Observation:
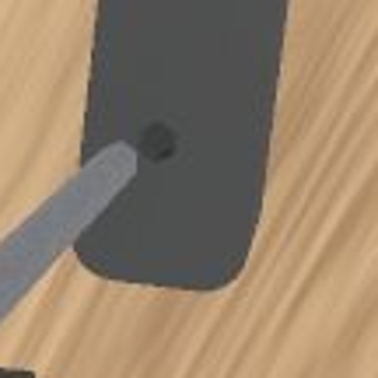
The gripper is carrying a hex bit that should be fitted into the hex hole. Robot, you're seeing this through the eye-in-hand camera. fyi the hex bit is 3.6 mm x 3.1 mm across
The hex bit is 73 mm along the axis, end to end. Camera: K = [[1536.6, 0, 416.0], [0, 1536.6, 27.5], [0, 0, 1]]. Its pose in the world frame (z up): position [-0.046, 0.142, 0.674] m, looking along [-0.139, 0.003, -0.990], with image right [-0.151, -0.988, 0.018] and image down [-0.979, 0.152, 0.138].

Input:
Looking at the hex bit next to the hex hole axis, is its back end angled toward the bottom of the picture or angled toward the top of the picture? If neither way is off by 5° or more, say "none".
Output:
none
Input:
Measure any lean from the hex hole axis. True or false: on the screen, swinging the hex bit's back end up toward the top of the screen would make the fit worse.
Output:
True
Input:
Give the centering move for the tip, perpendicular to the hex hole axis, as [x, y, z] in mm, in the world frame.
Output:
[-0.5, -1.9, 0.0]
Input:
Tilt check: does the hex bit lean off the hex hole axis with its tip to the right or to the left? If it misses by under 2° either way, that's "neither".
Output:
neither
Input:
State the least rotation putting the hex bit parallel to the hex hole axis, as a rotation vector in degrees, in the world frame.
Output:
[1, -2, 0]
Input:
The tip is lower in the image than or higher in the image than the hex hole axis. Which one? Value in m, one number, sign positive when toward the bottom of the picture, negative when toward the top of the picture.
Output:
0.000
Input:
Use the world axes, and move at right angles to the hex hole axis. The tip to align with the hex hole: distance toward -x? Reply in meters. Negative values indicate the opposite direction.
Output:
0.001
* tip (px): (119, 160)
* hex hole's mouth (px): (156, 142)
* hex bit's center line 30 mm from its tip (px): (35, 245)
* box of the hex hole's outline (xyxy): [136, 121, 176, 162]
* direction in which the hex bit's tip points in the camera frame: [0.00, -0.11, 0.99]
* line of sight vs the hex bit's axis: 15°
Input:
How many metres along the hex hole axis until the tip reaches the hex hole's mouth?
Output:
Hard to tell from nearly end-on: about 0.000 to 0.011 m. A side view would settle it.
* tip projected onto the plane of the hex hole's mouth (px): (135, 139)
